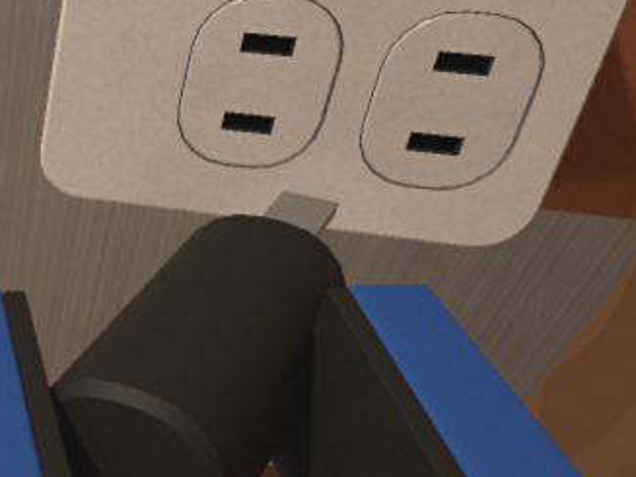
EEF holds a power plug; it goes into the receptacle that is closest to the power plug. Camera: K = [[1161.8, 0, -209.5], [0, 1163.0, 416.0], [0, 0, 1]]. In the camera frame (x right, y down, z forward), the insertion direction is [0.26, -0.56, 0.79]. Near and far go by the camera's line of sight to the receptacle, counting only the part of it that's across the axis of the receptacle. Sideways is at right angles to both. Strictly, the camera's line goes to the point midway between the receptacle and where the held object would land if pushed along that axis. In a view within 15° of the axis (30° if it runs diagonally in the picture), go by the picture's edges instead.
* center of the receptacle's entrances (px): (257, 84)
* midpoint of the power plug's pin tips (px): (297, 249)
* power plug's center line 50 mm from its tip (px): (138, 461)
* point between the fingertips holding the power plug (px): (153, 376)
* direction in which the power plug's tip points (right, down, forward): [0.58, -0.49, 0.65]
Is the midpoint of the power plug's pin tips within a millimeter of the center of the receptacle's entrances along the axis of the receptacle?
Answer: no
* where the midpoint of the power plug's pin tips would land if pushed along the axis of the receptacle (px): (268, 94)
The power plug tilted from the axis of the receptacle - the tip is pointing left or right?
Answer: right
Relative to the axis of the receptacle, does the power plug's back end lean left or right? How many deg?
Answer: left, 19 deg
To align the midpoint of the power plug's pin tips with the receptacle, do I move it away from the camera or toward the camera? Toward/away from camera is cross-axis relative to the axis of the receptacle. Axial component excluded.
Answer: toward
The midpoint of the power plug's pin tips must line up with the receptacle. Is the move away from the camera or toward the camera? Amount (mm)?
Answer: toward, 2.0 mm
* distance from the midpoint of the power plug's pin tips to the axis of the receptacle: 2.4 mm
